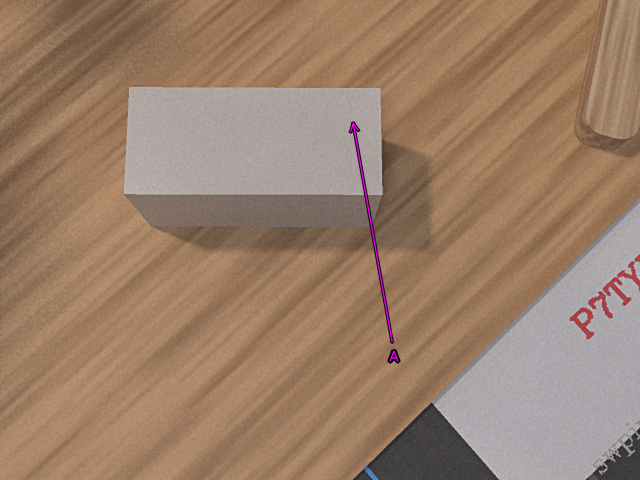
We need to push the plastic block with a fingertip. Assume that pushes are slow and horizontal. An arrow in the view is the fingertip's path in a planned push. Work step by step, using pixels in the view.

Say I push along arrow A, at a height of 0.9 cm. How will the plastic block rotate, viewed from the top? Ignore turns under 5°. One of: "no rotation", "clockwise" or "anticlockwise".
Center of mass: [258, 161]
Path: [392, 342] to [353, 123]
Looking along the push, its line passes 3.3 cm right of the center of mass.
Pushing on the right turns it counterclockwise.
Answer: anticlockwise
